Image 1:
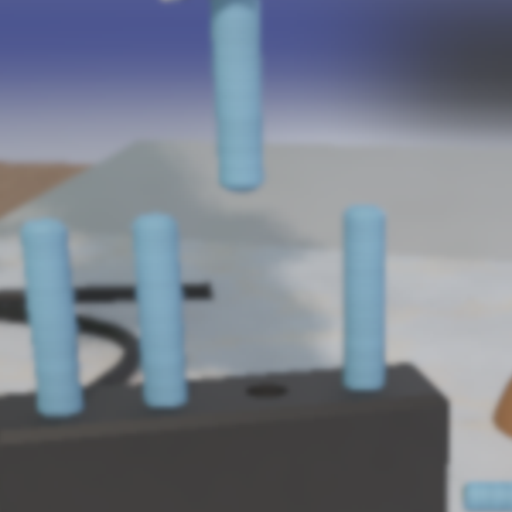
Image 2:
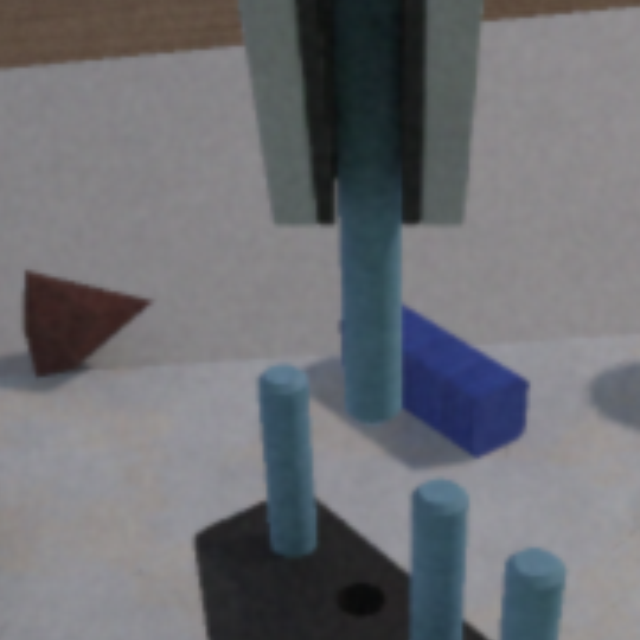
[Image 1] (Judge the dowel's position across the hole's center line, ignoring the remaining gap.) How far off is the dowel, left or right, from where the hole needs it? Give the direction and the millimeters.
3.2 mm left
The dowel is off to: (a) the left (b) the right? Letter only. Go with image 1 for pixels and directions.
a
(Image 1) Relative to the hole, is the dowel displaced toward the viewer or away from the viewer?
Toward the viewer
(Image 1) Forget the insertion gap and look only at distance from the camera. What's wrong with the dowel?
Too close to the camera.
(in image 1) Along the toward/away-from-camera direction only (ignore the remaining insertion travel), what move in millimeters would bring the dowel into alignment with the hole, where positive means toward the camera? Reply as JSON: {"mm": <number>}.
{"mm": -1.1}
